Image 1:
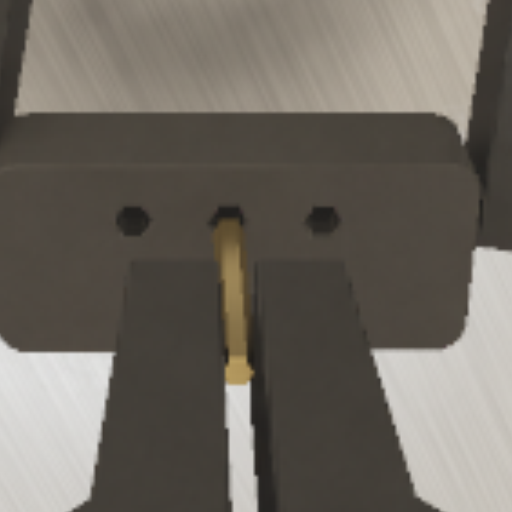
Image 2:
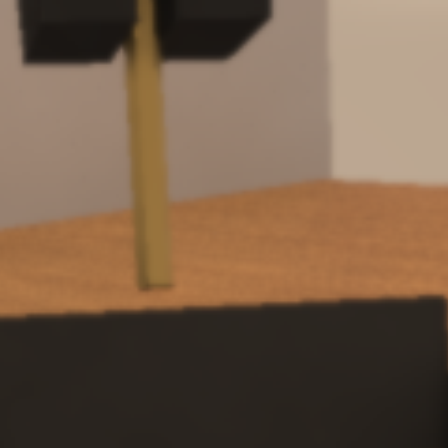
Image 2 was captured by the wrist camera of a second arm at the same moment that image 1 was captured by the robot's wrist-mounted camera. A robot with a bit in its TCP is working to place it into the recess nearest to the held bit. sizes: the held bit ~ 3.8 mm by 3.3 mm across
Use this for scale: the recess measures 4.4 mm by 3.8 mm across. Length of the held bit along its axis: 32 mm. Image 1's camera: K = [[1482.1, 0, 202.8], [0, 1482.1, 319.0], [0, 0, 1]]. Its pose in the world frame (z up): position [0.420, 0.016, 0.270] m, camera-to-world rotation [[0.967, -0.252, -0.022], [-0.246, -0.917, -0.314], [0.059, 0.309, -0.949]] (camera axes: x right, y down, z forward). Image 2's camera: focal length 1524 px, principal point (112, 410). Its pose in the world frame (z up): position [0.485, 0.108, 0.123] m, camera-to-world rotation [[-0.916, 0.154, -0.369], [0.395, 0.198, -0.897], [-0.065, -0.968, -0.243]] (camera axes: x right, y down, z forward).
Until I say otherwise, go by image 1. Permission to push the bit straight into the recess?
Yes. It's lined up and straight, so guide it straight in.
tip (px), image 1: (228, 231)
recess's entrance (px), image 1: (228, 222)
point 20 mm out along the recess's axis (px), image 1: (233, 304)
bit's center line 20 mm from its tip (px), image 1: (234, 315)
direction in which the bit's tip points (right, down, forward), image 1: [-0.01, -0.51, 0.86]
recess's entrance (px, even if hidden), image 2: (156, 311)
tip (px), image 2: (155, 289)
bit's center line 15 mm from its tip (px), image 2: (147, 141)
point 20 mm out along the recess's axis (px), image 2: (145, 114)
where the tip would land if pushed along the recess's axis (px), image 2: (156, 311)
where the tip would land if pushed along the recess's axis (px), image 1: (228, 222)
